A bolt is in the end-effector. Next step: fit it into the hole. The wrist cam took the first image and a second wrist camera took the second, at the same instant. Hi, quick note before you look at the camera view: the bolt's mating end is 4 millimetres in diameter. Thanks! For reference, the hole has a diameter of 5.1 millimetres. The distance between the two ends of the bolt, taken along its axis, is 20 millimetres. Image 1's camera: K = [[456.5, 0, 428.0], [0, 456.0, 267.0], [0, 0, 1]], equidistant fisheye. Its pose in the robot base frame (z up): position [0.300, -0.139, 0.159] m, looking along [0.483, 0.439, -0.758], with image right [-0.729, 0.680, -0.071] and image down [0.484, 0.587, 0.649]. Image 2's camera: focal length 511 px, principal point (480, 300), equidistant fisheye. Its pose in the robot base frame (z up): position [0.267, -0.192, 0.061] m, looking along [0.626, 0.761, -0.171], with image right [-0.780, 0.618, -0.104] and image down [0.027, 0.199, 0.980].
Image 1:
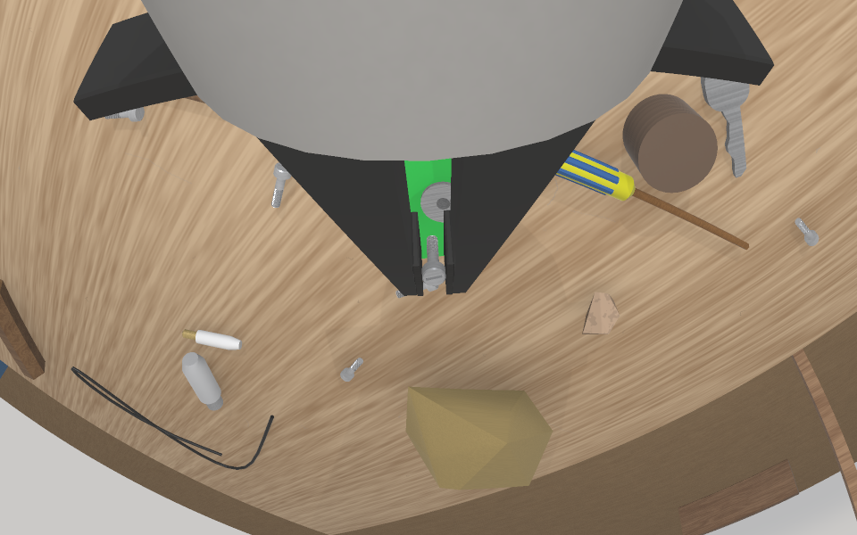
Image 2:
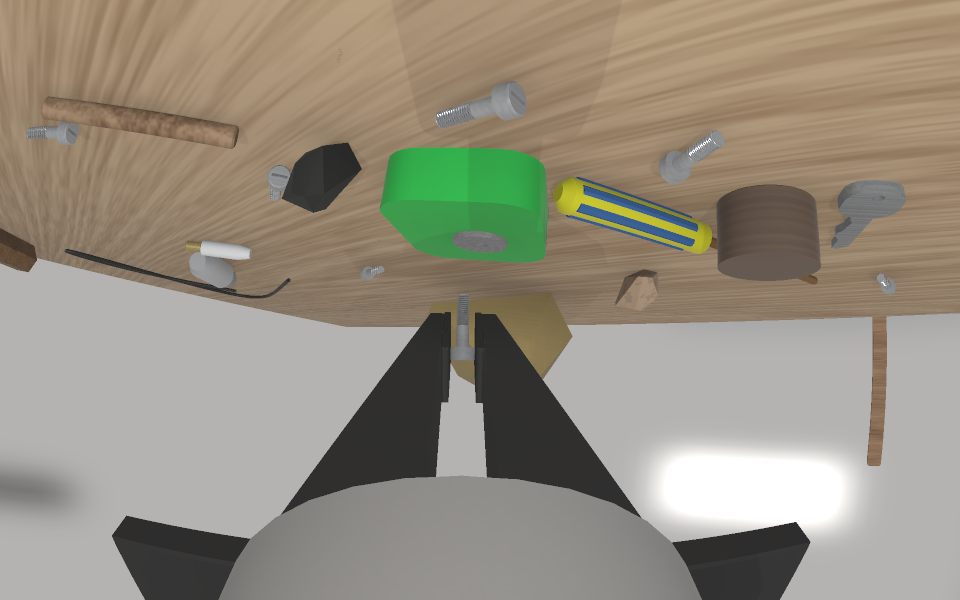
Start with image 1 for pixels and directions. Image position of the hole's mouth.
(443, 203)
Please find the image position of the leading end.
(432, 239)
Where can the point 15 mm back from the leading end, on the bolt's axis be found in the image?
(433, 267)
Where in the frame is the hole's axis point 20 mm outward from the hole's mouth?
(440, 236)
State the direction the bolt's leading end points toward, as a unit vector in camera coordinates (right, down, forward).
[-0.02, -0.64, 0.76]
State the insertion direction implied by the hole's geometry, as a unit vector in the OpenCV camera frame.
[0.07, -0.65, 0.76]
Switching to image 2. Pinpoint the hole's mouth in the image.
(479, 245)
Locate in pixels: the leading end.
(463, 295)
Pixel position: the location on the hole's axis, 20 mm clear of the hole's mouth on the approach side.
(472, 308)
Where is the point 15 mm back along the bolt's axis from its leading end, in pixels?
(462, 343)
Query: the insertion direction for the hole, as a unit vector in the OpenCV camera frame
[0.10, -0.98, 0.17]
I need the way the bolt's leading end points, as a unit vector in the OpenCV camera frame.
[0.01, -0.98, 0.17]
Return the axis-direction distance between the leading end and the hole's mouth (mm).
15.3
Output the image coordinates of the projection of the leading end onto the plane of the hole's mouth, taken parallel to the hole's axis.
(468, 248)
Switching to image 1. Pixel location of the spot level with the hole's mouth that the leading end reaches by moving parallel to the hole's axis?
(434, 214)
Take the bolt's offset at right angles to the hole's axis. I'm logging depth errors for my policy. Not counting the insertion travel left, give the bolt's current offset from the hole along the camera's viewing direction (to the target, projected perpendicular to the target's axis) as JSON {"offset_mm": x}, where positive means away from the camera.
{"offset_mm": 5.3}
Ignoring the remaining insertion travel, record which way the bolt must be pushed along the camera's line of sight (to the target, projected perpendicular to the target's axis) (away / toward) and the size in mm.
Toward, 5.3 mm
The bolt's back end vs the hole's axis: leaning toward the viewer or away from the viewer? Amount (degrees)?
1° toward
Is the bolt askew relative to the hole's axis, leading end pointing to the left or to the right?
left
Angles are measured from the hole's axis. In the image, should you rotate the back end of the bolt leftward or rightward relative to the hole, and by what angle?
Leftward, 5°
